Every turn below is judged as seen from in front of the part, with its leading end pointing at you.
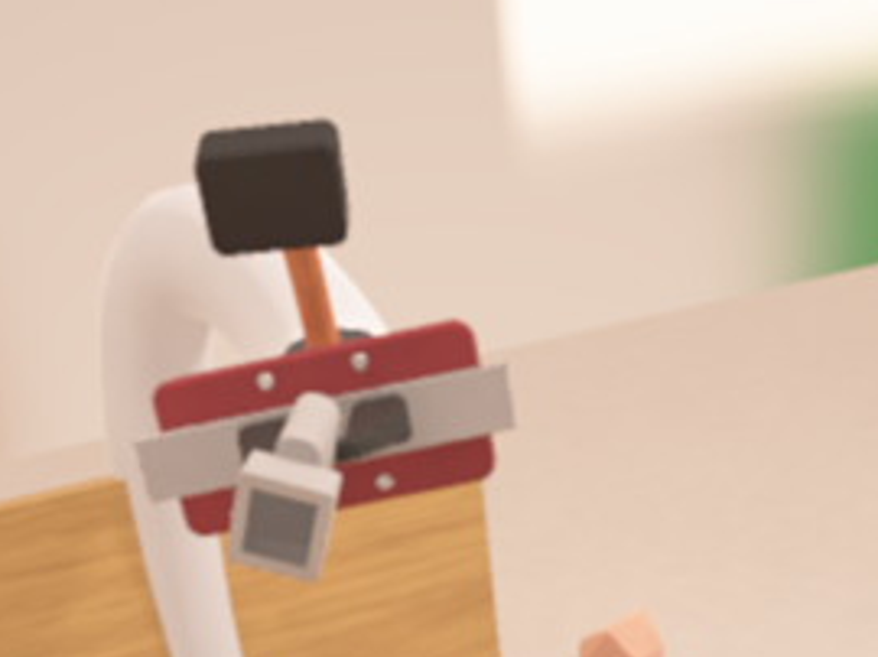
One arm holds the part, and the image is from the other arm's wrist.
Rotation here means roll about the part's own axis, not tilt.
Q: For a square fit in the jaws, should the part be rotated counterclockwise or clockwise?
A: Counterclockwise

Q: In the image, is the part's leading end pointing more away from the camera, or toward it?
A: Toward

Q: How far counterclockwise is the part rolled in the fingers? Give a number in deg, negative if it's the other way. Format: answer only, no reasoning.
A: -25
